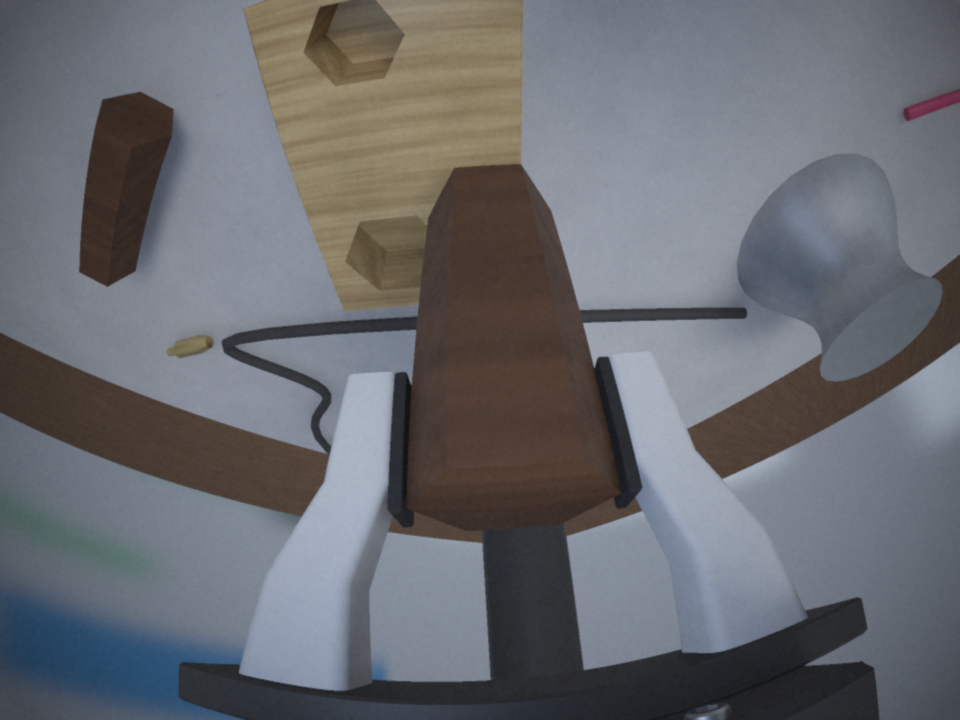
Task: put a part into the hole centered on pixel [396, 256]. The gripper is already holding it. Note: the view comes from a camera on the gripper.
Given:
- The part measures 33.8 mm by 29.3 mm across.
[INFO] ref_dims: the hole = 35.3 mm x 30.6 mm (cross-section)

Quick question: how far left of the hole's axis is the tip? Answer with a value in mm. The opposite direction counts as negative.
-27

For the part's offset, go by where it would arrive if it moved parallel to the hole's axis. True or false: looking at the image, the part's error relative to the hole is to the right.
True

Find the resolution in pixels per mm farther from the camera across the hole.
2.3

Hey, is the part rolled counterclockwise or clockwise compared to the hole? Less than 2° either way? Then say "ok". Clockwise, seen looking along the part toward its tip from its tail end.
ok

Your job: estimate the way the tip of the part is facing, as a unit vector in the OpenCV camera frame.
[-0.04, -0.78, 0.63]

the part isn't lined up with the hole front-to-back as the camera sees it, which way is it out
forward, toward the camera

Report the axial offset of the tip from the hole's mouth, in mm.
8 mm

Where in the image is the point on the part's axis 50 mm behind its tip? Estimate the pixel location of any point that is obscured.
(502, 356)

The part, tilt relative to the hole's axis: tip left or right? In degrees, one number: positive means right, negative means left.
1

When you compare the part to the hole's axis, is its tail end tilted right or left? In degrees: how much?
Left, 1°

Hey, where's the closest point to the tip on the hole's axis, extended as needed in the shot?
(394, 273)

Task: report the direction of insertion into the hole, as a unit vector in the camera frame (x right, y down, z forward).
[-0.06, -0.81, 0.59]

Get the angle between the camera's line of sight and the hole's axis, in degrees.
41°

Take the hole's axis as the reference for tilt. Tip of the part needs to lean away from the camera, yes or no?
No

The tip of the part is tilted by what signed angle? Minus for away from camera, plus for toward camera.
-3°

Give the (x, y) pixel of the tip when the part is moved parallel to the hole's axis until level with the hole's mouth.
(488, 196)

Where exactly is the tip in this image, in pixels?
(489, 213)

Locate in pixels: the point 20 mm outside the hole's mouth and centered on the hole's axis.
(391, 301)

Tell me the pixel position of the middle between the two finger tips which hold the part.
(503, 378)

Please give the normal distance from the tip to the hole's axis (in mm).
36 mm
